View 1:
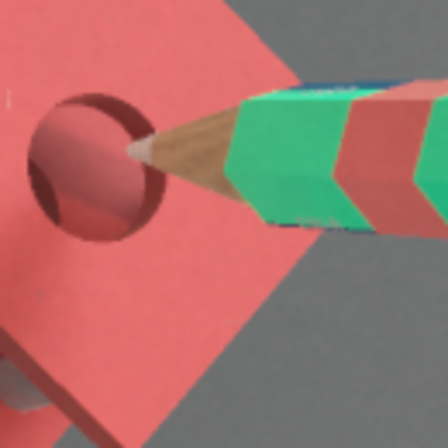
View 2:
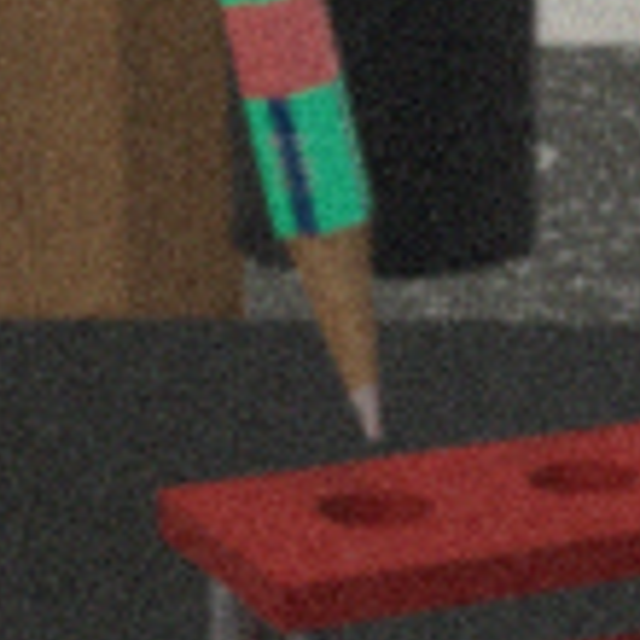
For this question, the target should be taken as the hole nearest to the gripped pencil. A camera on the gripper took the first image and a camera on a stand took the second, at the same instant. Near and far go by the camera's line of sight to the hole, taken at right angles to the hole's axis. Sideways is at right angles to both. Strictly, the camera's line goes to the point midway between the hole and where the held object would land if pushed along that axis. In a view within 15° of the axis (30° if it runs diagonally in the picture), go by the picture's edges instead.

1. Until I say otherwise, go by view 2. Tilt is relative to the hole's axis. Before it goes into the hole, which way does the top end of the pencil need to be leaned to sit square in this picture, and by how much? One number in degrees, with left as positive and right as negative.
-12°
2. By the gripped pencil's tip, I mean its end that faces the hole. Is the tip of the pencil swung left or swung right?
It's swung right.
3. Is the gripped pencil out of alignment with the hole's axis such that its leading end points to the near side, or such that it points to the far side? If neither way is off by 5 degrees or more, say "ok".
ok
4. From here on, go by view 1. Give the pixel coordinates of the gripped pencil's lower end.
[132, 150]
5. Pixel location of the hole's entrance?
[98, 167]
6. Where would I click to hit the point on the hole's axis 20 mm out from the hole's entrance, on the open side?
[207, 118]
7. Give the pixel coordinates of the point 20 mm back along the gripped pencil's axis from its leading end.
[273, 153]
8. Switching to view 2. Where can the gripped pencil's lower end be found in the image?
[374, 437]
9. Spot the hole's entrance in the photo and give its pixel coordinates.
[374, 508]
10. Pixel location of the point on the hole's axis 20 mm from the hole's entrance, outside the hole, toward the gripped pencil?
[371, 305]
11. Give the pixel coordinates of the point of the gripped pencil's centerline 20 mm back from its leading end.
[327, 237]
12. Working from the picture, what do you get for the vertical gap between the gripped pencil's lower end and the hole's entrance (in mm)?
7.1
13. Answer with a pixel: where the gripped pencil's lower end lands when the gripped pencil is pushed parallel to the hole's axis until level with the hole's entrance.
[376, 508]
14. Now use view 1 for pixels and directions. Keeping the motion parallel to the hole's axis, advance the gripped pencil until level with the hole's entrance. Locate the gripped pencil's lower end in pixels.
[96, 166]
